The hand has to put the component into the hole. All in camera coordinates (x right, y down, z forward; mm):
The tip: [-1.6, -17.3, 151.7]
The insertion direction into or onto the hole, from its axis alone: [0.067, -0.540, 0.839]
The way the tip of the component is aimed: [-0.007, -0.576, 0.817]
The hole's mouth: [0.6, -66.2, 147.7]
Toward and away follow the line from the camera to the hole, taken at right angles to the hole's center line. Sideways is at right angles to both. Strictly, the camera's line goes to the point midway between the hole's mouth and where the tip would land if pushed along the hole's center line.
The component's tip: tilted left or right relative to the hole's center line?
Left
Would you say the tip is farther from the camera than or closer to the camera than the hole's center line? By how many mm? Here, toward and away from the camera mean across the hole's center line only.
Farther, 42 mm
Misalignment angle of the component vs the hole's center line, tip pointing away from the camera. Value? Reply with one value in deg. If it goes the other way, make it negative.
-1
